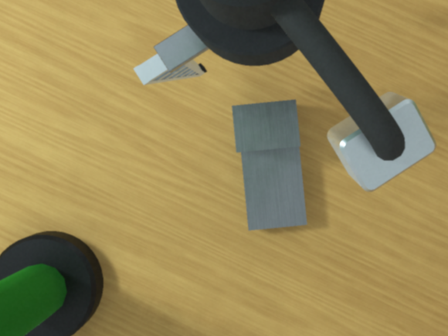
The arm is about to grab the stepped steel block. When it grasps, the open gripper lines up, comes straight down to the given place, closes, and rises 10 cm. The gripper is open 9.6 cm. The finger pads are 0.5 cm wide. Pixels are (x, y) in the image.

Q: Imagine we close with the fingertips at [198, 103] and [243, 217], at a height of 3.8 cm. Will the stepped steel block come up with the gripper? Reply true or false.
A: false
